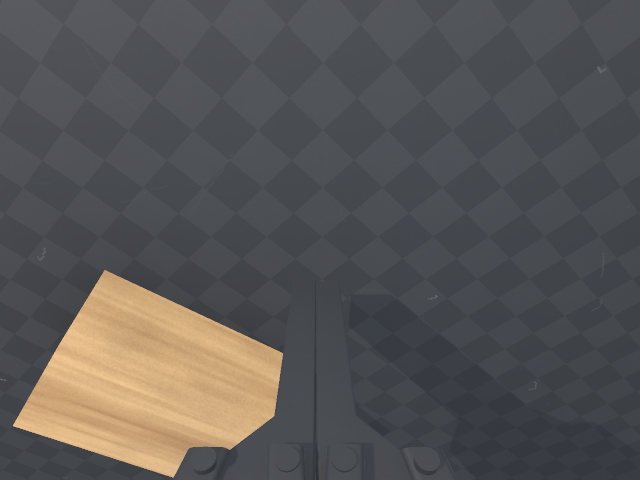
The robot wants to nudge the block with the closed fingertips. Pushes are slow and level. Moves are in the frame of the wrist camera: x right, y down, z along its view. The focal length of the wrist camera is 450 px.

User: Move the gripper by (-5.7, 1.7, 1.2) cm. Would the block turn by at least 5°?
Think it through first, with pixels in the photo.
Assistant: The push goes from (316, 300) to (135, 350).
In the photo, it goes mostly left.
The center of mass is at (171, 390).
The push's line passes above the center of mass.
Pushing left, above the center of mass, turns it counterclockwise.
Answer: Yes.

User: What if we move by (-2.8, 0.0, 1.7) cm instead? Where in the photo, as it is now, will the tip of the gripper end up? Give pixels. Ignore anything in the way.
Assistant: (232, 293)

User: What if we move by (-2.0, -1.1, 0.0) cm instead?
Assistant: (247, 263)

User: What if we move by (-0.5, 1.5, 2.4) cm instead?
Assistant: (303, 335)

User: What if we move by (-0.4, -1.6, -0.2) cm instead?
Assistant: (300, 246)

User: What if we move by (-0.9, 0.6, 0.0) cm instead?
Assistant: (284, 321)
